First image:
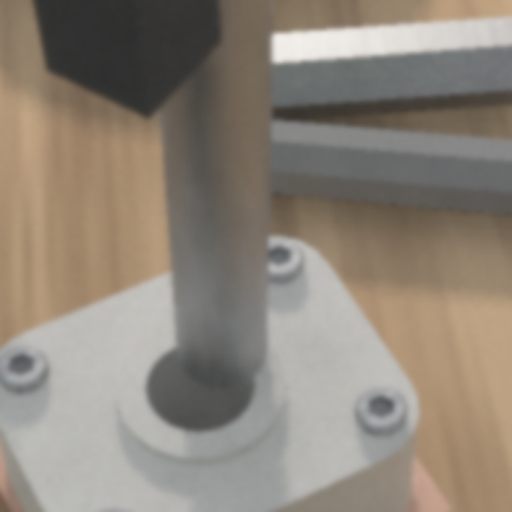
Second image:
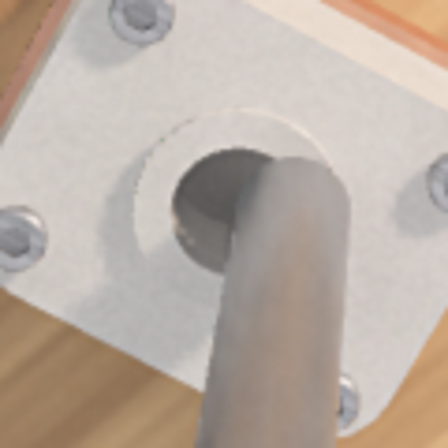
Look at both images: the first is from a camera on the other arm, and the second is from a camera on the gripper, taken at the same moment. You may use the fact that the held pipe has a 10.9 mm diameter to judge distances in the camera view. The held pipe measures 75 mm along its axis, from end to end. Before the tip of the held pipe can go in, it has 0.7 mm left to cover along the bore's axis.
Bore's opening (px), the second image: (238, 212)

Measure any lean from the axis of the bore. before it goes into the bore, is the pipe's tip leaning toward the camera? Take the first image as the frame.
no
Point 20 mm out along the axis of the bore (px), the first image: (191, 285)

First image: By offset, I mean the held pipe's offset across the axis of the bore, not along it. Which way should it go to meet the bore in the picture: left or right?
Left

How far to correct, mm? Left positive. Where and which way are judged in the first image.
2.9 mm

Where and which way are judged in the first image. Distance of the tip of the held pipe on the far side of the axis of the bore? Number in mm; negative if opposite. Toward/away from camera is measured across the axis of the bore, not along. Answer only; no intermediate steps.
4.6

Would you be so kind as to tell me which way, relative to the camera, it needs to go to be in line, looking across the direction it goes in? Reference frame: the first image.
Toward the camera
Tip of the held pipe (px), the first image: (221, 349)
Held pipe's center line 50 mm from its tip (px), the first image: (214, 93)
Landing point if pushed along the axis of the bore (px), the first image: (222, 352)
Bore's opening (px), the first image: (200, 385)
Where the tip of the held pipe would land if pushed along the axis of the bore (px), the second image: (294, 207)
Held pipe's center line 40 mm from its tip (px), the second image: (270, 405)
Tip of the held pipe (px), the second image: (294, 209)

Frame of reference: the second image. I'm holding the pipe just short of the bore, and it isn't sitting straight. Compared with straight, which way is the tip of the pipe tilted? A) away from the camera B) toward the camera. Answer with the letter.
B

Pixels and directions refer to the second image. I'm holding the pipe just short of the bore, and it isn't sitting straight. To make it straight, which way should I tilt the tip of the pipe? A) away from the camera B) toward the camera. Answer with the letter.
A

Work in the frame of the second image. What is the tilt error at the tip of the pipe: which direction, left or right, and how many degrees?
Right, 3.8°

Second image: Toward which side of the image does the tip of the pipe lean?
Right
